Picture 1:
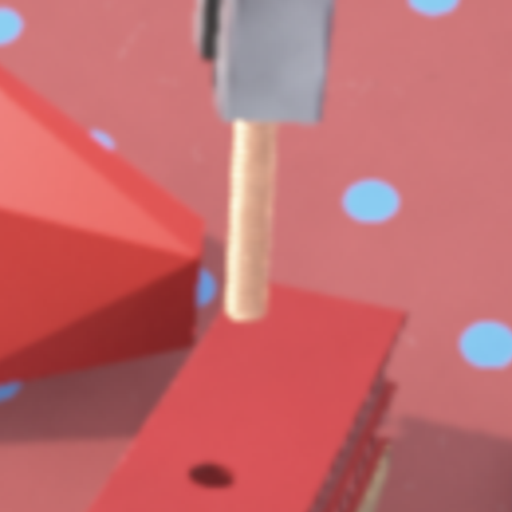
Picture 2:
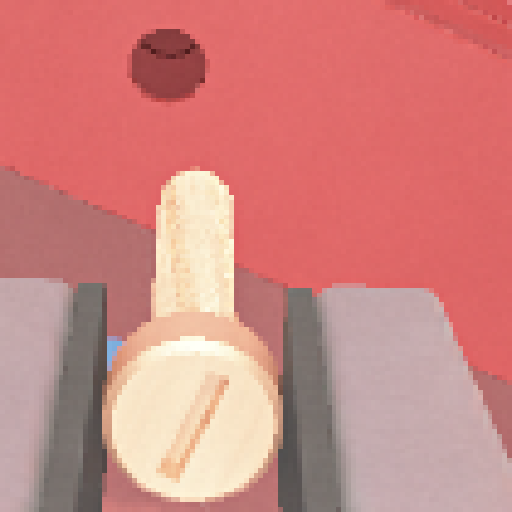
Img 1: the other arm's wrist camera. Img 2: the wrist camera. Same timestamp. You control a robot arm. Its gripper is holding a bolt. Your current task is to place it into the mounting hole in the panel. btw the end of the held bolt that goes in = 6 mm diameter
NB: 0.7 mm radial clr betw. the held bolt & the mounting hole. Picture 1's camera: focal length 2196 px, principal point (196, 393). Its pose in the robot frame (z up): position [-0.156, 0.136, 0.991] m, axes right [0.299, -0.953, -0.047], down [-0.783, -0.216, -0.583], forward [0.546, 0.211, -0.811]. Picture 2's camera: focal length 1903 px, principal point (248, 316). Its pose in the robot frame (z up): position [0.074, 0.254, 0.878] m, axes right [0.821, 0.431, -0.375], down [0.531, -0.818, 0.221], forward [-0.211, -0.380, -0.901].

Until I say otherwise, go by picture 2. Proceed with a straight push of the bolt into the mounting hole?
No. Tilt the bolt's rear end 3 deg further from the camera, pivoting on its tip. Shift the bolt 0.28 cm to the left and 0.29 cm nearer to the camera. Then push it straight in.
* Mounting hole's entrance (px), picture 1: (212, 475)
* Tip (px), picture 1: (246, 312)
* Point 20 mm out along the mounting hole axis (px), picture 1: (224, 360)
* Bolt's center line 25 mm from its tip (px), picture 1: (254, 156)
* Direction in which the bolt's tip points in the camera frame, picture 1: [-0.04, 0.87, 0.50]
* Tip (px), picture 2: (195, 201)
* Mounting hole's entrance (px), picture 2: (167, 66)
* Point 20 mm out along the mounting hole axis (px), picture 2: (164, 139)
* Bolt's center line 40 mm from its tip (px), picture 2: (193, 408)
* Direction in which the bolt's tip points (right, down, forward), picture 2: [-0.02, -0.38, 0.92]
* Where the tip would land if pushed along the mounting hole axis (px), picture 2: (196, 96)
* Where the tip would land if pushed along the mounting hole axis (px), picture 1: (228, 466)
